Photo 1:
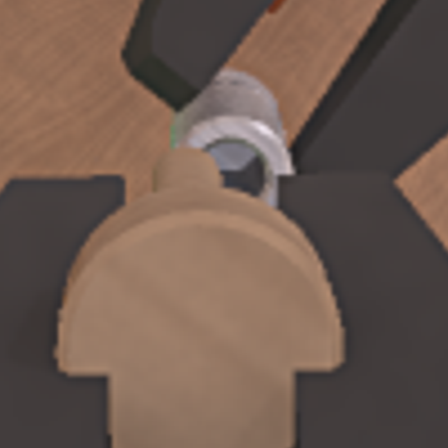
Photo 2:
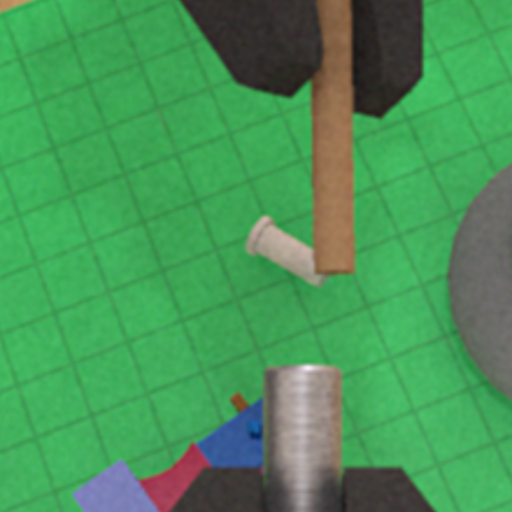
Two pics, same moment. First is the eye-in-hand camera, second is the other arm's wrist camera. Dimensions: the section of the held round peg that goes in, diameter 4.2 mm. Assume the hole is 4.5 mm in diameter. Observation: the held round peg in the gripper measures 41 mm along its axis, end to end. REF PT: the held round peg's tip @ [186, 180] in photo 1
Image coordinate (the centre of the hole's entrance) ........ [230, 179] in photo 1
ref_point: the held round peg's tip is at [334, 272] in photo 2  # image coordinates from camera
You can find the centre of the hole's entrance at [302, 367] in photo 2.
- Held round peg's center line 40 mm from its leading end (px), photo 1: [199, 346]
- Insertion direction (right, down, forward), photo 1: [-0.01, -0.16, 0.99]
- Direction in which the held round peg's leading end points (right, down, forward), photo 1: [-0.03, -0.16, 0.99]
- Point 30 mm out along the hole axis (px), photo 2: [302, 69]
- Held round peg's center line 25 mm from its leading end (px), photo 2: [330, 23]
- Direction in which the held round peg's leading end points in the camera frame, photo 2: [0.02, 1.00, 0.01]
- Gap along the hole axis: 10 mm
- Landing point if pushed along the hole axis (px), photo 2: [334, 367]
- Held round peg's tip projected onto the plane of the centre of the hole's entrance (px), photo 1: [186, 153]
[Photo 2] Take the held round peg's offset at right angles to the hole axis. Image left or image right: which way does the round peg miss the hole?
Image right
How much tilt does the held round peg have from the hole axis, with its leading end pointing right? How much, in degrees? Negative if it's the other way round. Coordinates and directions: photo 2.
+1
